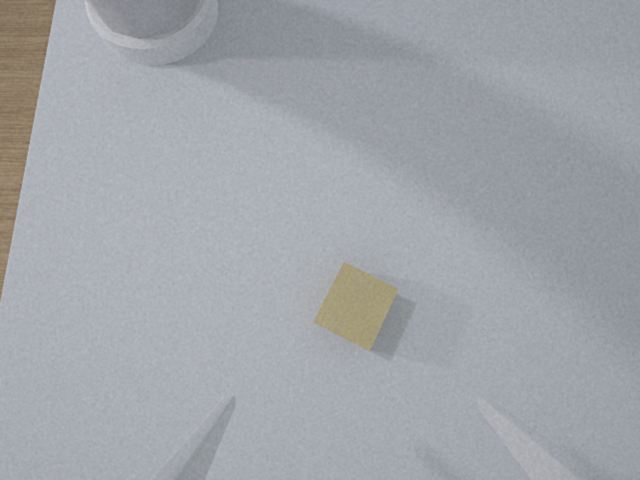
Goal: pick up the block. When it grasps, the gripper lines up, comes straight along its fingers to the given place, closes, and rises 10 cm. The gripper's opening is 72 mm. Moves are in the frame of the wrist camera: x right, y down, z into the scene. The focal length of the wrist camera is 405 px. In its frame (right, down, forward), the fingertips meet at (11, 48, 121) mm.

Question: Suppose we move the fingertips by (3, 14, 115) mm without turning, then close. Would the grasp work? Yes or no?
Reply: No

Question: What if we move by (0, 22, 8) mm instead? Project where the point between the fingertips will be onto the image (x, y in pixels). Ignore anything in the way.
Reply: (354, 461)

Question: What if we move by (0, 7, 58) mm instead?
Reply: (344, 365)

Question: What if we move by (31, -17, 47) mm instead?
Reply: (422, 316)

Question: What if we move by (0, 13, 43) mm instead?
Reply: (346, 392)

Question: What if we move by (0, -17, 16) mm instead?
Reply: (352, 333)

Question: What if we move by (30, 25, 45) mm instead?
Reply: (420, 418)
